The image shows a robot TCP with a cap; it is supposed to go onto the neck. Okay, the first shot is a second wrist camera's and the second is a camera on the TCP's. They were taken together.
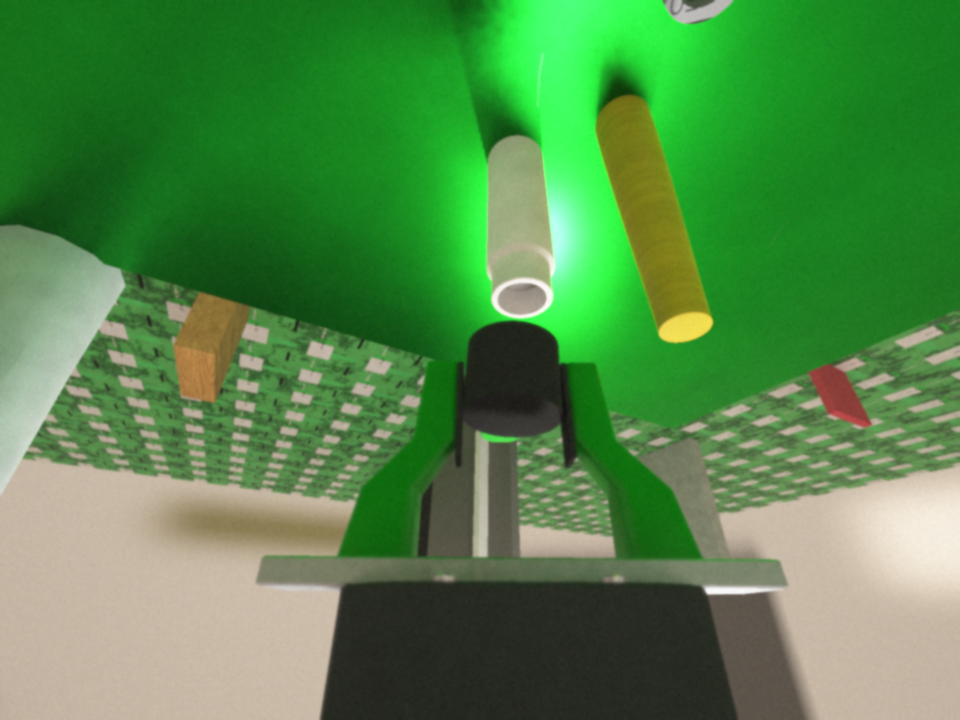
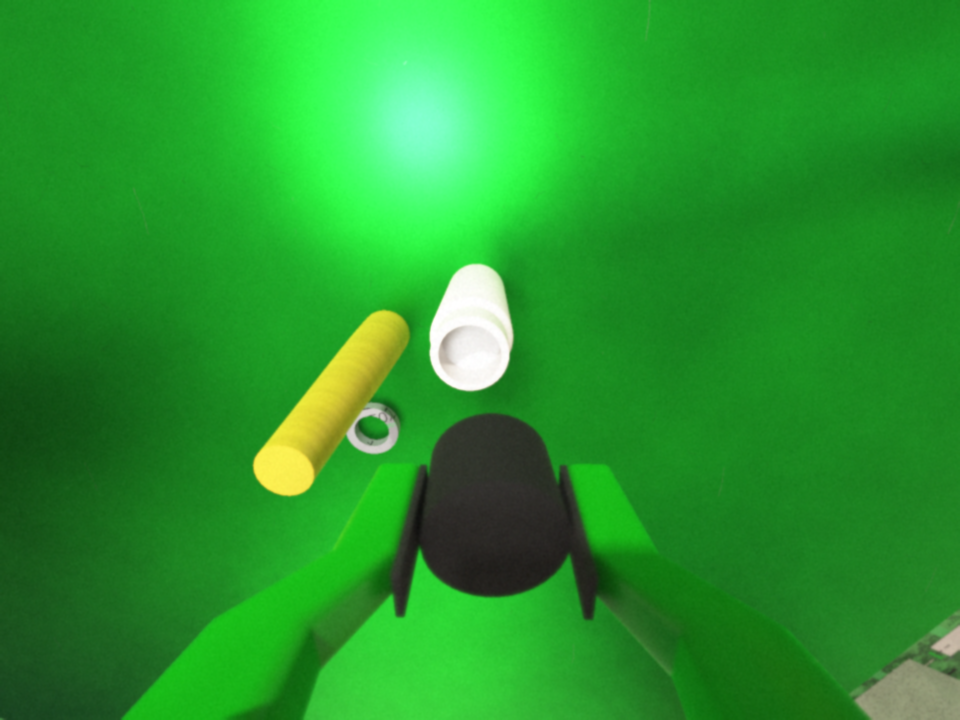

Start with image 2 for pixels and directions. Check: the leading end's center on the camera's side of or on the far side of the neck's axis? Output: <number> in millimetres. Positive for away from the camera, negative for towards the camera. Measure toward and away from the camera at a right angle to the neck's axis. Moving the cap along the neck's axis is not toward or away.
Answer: 15.7
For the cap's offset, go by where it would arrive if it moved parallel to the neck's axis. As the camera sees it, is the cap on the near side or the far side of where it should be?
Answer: the far side
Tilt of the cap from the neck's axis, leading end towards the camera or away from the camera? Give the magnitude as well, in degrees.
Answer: Towards, 1 deg
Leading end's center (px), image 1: (512, 348)
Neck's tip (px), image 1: (522, 299)
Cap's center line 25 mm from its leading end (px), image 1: (511, 417)
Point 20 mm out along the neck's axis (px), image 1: (524, 340)
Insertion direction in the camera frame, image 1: [0.02, -0.84, 0.54]
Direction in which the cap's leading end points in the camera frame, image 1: [0.06, -0.83, 0.55]
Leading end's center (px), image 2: (489, 464)
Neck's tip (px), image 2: (469, 355)
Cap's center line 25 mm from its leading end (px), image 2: (496, 543)
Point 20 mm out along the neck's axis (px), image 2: (467, 381)
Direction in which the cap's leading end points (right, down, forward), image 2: [-0.03, -0.37, 0.93]
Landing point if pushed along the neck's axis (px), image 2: (489, 401)
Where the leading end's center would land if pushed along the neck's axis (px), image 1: (510, 270)
